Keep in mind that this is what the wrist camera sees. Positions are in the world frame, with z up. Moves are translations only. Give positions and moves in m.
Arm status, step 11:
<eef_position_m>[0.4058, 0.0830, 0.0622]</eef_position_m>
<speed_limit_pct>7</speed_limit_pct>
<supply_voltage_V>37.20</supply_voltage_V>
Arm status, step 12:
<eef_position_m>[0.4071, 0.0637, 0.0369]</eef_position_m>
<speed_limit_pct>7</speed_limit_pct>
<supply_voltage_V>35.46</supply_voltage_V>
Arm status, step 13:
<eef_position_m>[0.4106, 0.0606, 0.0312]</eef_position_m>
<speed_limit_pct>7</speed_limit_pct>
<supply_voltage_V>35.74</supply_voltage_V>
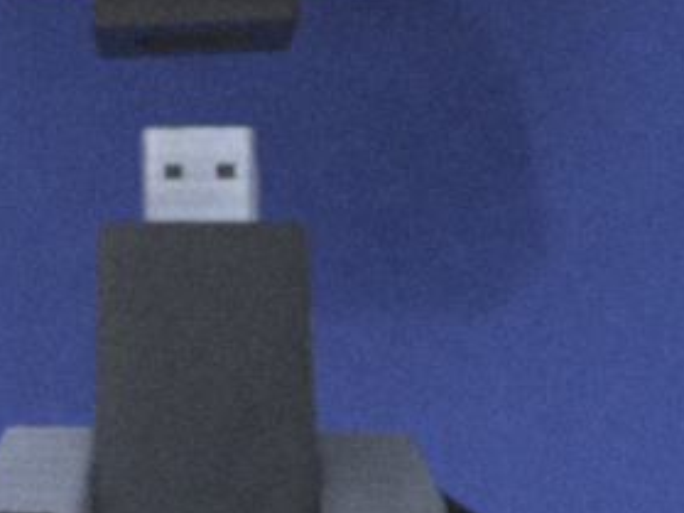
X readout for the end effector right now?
0.4106 m
